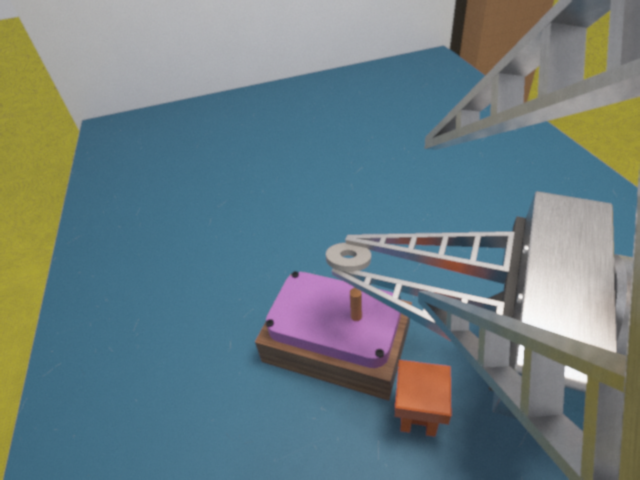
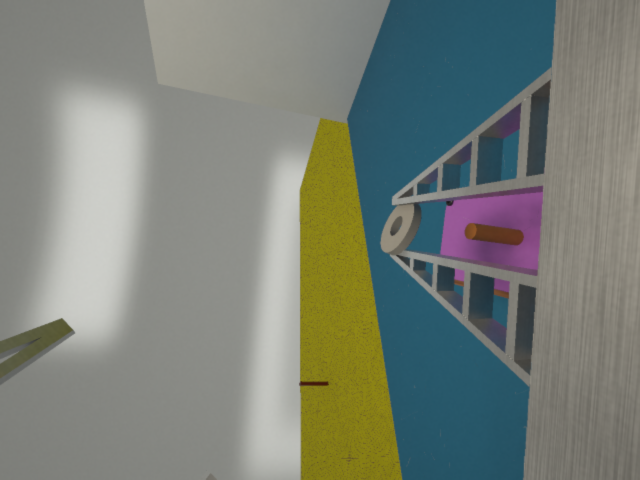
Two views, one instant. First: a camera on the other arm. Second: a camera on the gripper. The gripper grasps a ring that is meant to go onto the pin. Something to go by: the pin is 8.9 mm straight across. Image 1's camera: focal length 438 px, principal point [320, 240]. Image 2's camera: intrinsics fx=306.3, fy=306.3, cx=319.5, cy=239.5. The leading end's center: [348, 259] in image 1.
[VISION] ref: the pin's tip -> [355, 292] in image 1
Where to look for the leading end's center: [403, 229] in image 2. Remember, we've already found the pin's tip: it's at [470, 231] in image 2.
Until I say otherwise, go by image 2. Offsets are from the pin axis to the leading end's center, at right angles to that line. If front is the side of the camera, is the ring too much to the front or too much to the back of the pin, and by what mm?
Too much to the back, 2.5 mm.

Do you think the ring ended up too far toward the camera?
No

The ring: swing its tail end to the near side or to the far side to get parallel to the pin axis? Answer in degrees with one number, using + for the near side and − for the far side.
+2.4

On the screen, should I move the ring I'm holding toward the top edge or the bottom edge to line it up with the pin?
top

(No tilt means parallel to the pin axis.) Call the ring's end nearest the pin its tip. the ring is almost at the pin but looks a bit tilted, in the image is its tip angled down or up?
its tip is angled down.

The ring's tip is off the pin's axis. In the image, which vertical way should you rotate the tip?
Up
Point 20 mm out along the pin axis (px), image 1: [354, 274]
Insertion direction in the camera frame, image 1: [0.08, 0.71, 0.70]
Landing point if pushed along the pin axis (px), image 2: [465, 237]
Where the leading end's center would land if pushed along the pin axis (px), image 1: [350, 295]

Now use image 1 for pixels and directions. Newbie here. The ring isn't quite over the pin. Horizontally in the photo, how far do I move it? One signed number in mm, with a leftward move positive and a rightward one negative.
-3.8 mm

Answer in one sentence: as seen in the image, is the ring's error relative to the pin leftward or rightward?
Its error is leftward.
